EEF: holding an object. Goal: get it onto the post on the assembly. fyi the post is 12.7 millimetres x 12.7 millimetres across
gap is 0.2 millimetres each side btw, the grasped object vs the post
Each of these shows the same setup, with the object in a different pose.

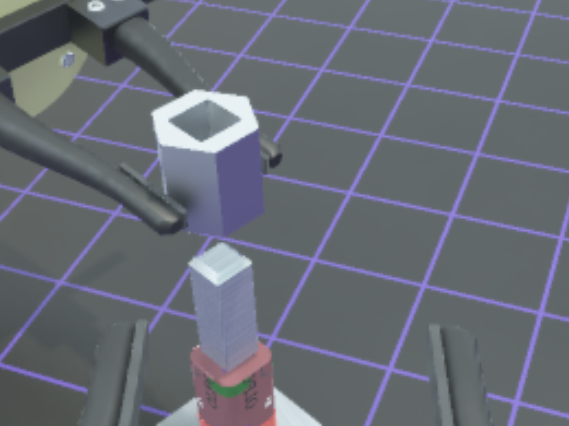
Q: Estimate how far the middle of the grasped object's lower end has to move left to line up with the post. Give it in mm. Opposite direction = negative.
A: +0.2
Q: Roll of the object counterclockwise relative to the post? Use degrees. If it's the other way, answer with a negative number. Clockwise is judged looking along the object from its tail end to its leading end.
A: 0.0
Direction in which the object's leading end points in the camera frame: [0.03, 0.72, 0.69]
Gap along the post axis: 18.2 mm

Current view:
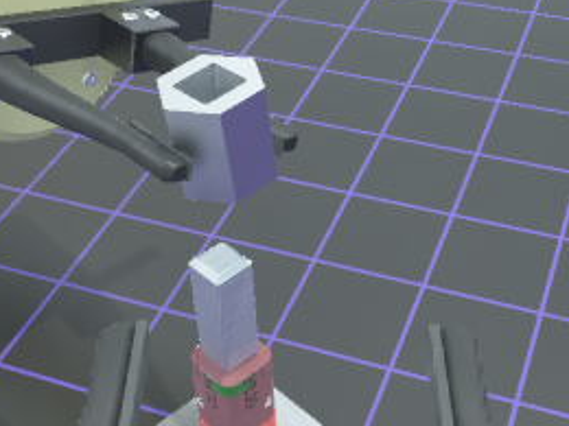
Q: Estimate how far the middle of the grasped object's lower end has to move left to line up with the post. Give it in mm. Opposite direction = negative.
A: +4.3
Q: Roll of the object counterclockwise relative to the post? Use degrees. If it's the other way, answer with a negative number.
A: -1.0
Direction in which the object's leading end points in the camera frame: [0.11, 0.72, 0.69]
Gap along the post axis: 27.5 mm

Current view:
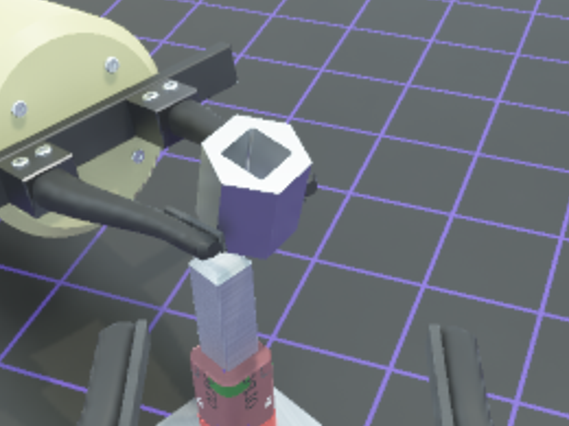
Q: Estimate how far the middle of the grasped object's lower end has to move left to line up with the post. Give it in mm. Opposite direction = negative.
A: +8.1
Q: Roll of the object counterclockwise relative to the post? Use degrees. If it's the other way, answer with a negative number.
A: +10.5
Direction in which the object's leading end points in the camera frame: [-0.14, 0.59, 0.80]
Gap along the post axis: 9.9 mm

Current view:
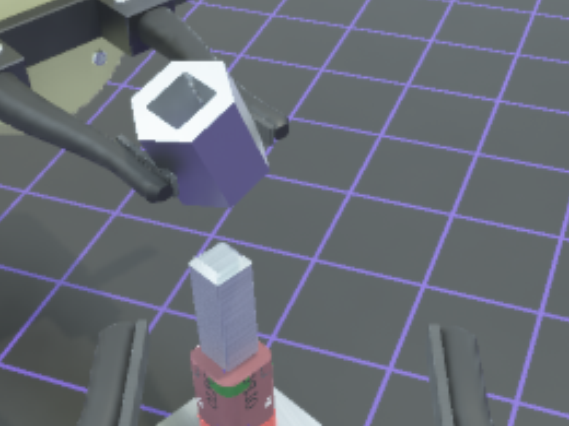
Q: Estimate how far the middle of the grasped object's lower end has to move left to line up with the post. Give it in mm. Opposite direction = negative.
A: +3.1
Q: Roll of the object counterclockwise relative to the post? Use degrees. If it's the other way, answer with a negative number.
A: -2.9
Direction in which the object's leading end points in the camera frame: [0.30, 0.51, 0.81]
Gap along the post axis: 27.9 mm

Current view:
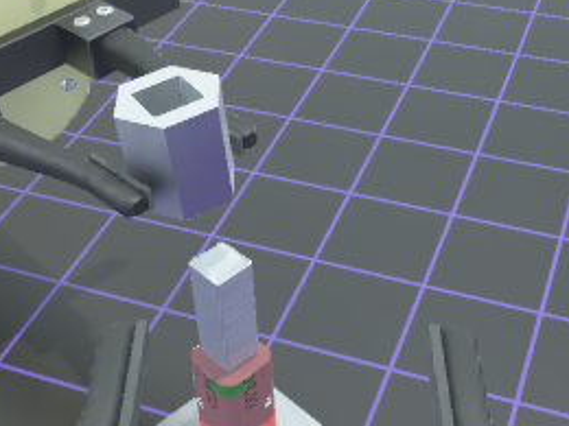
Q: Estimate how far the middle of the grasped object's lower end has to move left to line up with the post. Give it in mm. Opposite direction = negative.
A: -6.1
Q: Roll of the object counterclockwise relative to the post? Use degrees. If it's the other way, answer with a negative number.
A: -11.4
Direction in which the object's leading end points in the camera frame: [0.10, 0.74, 0.67]
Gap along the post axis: 27.9 mm

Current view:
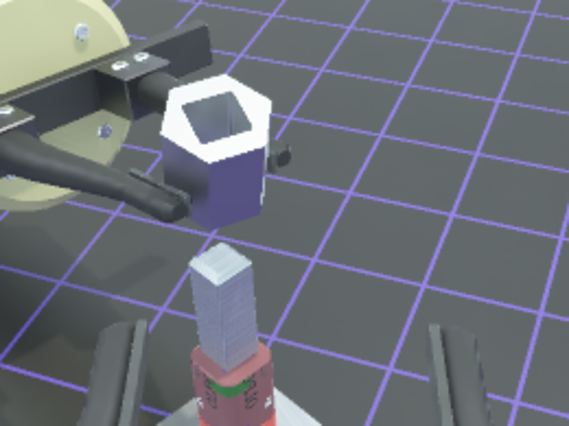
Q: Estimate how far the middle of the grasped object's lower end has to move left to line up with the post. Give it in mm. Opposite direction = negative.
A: +1.3
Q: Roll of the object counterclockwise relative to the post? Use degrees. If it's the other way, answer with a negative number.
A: -18.7
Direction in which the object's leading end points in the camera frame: [-0.07, 0.54, 0.84]
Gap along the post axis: 25.2 mm
